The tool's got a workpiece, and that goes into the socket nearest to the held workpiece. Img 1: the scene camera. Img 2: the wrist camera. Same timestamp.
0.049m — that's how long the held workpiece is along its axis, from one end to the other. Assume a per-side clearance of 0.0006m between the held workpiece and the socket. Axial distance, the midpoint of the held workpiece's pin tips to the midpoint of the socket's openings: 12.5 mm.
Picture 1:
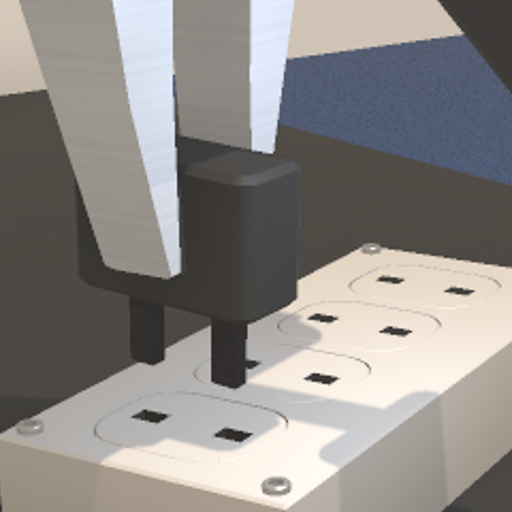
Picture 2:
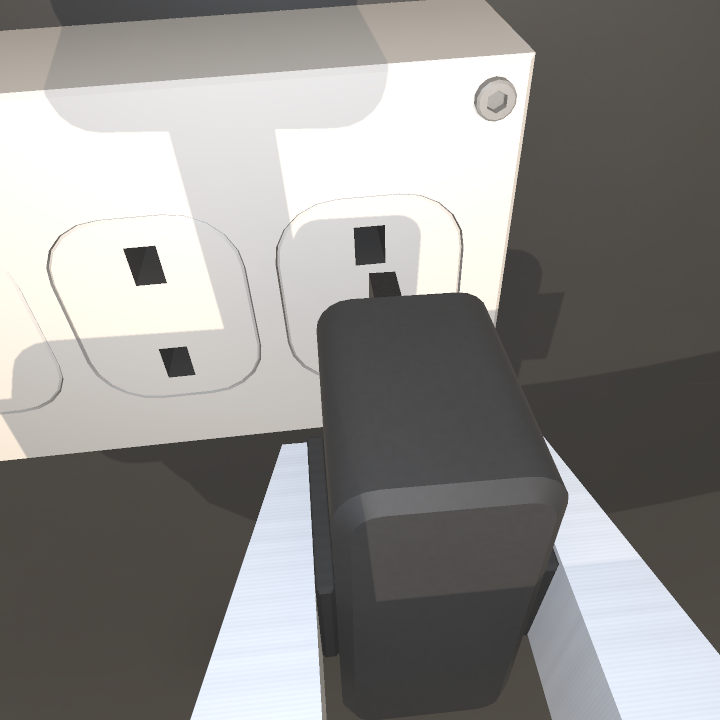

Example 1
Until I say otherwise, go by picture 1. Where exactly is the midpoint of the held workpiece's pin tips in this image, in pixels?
(187, 372)
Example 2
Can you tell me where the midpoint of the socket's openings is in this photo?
(191, 425)
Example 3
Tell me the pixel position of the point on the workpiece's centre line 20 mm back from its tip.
(187, 285)
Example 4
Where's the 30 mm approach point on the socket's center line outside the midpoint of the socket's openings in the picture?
(183, 296)
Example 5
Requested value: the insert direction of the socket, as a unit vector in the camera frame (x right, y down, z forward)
[0.00, 0.93, 0.37]
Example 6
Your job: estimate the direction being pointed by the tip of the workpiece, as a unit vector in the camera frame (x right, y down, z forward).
[-0.05, 0.92, 0.39]
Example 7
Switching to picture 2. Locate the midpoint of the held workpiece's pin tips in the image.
(380, 343)
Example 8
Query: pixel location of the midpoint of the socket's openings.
(371, 297)
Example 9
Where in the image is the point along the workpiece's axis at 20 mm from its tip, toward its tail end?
(398, 430)
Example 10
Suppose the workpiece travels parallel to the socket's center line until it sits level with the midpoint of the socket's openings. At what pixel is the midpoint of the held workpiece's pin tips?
(371, 297)
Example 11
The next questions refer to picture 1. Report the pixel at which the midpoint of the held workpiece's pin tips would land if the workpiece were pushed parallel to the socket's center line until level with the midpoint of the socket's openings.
(191, 425)
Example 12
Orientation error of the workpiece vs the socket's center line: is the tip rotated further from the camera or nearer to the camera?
Further
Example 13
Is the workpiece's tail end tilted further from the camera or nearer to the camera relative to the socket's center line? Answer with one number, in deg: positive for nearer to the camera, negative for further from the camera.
+1.7
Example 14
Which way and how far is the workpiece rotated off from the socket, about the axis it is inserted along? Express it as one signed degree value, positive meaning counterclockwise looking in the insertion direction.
-2.1°
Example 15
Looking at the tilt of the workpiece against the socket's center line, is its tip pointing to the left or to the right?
Left
